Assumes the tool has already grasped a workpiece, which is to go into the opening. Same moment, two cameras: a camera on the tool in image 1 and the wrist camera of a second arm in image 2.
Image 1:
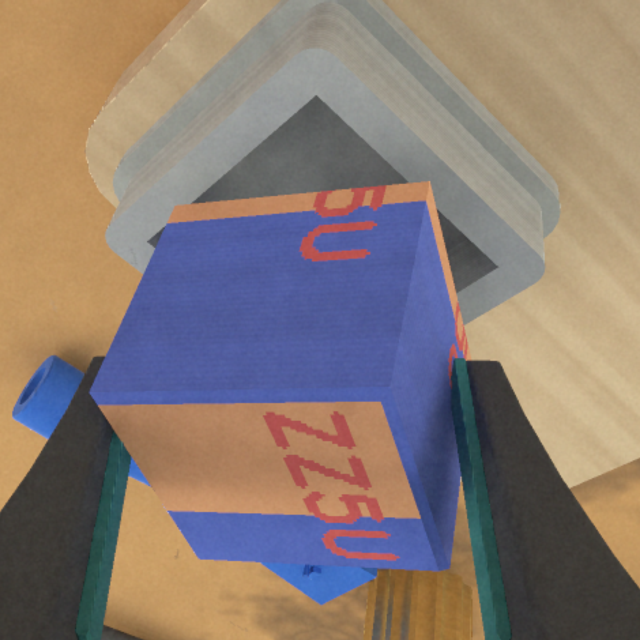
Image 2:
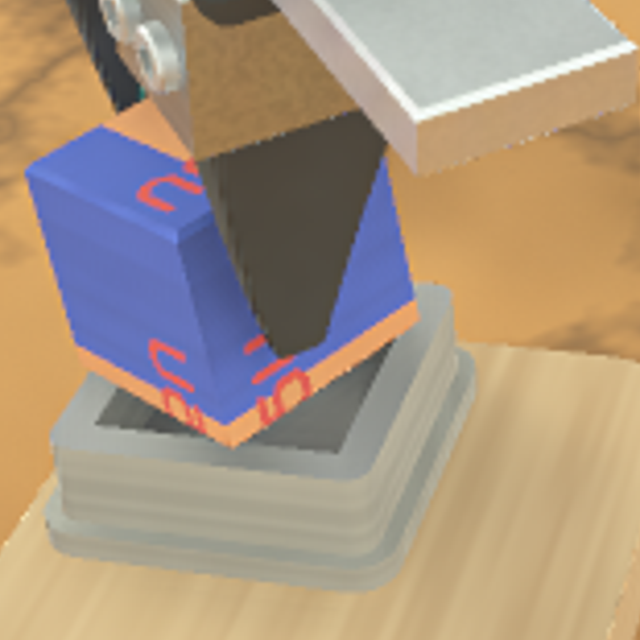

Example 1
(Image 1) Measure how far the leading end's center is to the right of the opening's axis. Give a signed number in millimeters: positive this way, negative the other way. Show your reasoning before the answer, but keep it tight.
Leading end at (332, 285), opening at (318, 254)
Gap along the axis ≈ 3.6 mm
Pushed straight in, it lands at (335, 264)
Its miss has a component of 19.2 px to the right
Scale that way ≈ 9.25 px/mm
Offset = 19.2 / 9.25 = 2.1 mm
=> 2.1
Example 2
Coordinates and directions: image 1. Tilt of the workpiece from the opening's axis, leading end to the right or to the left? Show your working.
Leading end at (332, 285)
20 mm back along its center line: (291, 436)
If it were straight, that would be at (305, 427)
The difference has a component of 11.8 px to the left
At about 10.94 px/mm, that's 11.8 / 10.94 = 1.1 mm
Its back end leans asin(1.1 / 20) = 3° that way, so its leading end points to the right
=> right
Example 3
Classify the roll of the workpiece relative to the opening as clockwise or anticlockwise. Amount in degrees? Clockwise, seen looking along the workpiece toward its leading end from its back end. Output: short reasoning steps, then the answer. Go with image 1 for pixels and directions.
Across its leading end, its midline runs from (226, 291) to (447, 278)
Matched to the opening, that would run from (258, 330) to (418, 233)
So it's rolled about 31° clockwise
=> 31° clockwise
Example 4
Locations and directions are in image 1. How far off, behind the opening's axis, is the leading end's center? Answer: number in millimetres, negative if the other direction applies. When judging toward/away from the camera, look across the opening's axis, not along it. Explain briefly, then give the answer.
Image 1: leading end at (332, 285), opening at (318, 254)
Image 2: leading end at (251, 348), opening at (257, 362)
Let g be the gap along the axis, d the offset away from image 1's camera, and s the offset to the right in image 1
s ≈ 2.1 mm
In image 1 it looks 3.0 mm out along the axis: 0.63 g + 0.78 d - 0.01 s = 3.0
In image 2 it looks 1.6 mm out along the axis: 0.81 g - 0.12 d - 0.57 s = 1.6
Solving: g = 3.6 mm, d = 1.0 mm
=> 1.0
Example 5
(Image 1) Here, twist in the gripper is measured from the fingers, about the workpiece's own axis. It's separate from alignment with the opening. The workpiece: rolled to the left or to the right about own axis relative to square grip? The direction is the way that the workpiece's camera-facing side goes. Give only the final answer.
left
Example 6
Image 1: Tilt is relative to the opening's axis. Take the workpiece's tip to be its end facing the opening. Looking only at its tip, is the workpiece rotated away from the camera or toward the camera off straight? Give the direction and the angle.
Toward the camera, 5°
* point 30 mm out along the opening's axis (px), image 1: (272, 472)
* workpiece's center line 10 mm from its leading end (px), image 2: (231, 270)
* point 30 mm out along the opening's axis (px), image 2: (226, 125)
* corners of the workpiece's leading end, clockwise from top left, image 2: (93, 369), (266, 259), (410, 327), (234, 447)
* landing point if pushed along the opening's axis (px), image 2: (254, 375)
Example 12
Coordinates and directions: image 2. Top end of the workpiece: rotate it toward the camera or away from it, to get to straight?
Toward
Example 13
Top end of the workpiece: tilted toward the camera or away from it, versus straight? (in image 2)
Away
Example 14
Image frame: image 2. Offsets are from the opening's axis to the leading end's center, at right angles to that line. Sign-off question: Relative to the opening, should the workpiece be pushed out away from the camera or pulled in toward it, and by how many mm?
Out away from the camera, 2.2 mm
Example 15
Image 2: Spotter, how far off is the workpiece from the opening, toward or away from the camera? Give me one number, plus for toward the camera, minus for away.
+2.2 mm
